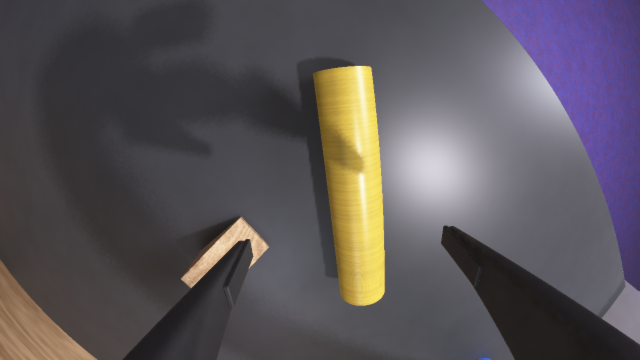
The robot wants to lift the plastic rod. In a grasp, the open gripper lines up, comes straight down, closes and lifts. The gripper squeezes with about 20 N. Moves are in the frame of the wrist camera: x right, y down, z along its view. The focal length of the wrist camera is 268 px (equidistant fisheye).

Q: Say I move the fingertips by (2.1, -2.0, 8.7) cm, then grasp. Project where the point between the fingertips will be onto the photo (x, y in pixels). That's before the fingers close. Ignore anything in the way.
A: (365, 189)

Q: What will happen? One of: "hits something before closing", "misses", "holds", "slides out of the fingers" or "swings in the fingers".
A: holds
